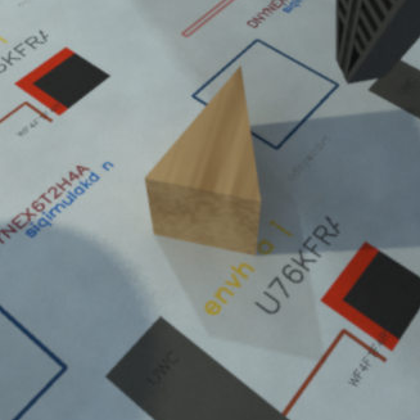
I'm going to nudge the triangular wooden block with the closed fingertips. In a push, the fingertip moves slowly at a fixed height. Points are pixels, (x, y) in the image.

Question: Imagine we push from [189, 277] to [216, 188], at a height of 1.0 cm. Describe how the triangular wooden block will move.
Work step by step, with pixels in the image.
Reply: In the image, it goes mostly up.
The center of mass is at [216, 174]. Projected to the push's height, it's at [216, 186].
The push's line passes through the center of mass.
Pushing up, through the center of mass, slides it with almost no turn.
Answer: It slides along with almost no turn.
